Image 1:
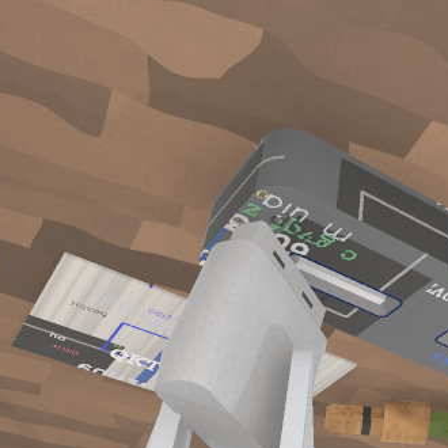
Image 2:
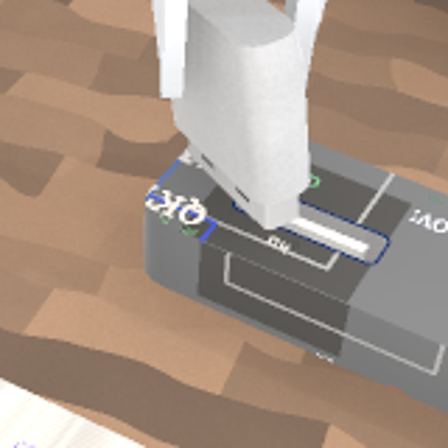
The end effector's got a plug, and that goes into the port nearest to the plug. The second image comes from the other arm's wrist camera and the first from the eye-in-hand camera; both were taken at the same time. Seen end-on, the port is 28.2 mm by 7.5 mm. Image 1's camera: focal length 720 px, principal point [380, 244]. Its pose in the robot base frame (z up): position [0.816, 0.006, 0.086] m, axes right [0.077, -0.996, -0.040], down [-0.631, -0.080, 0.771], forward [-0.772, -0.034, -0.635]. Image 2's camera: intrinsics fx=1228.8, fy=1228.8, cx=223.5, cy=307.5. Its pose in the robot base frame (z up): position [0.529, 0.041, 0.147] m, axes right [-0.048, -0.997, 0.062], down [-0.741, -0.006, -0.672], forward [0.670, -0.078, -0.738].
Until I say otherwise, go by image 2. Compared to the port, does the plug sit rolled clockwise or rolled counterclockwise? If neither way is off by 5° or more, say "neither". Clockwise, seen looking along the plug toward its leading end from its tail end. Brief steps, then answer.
Across its leading end, its midline runs from [226, 192] to [260, 177]
Matched to the port, that would run from [233, 197] to [252, 173]
So it's rolled about 30° clockwise
Answer: Clockwise
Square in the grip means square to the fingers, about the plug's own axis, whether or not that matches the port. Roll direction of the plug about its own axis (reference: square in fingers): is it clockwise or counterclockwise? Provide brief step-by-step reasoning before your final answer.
Across its leading end, its midline runs from [226, 192] to [260, 177]
Square in the fingers, that would run from [223, 187] to [263, 182]
So it's rolled about 26° counterclockwise
Answer: Counterclockwise
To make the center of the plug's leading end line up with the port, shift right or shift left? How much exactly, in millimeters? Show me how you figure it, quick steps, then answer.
Leading end at [243, 185], port at [310, 222]
Gap along the axis ≈ 2.2 mm
Pushed straight in, it lands at [242, 194]
Its miss has a component of 71.0 px left
Scale that way ≈ 5.47 px/mm
Offset = 71.0 / 5.47 = 13.0 mm
Answer: 13.0 mm right
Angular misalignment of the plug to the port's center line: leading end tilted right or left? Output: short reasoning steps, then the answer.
Leading end at [243, 185]
30 mm back along its center line: [229, 43]
If it were straight, that would be at [256, 50]
The difference has a component of 28.3 px left
At about 6.02 px/mm, that's 28.3 / 6.02 = 4.7 mm
Its tail end leans asin(4.7 / 30) = 9° that way, so its leading end points right
Answer: Right
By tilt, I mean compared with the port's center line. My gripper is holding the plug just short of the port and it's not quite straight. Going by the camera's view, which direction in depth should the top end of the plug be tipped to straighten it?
Toward the camera
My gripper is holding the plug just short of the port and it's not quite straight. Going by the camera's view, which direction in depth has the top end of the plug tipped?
Away from the camera
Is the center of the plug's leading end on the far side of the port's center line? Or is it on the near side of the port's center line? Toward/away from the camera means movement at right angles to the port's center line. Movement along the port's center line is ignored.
Far side
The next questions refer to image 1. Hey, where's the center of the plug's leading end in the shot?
[282, 270]
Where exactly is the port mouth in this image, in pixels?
[340, 286]
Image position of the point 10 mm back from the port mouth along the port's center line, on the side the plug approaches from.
[336, 325]
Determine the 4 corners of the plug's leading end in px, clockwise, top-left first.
[233, 225], [264, 218], [327, 311], [298, 315]
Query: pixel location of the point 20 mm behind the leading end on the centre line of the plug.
[253, 348]
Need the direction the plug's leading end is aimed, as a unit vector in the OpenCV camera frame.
[0.18, -0.70, 0.69]
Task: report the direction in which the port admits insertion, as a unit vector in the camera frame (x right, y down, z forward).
[0.04, -0.77, 0.64]
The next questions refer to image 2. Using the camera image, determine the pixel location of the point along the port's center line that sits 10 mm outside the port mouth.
[316, 181]
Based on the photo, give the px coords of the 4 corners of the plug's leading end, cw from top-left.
[188, 155], [221, 141], [302, 216], [267, 233]
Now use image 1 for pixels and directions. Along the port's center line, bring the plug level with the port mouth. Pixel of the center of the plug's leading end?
[284, 261]
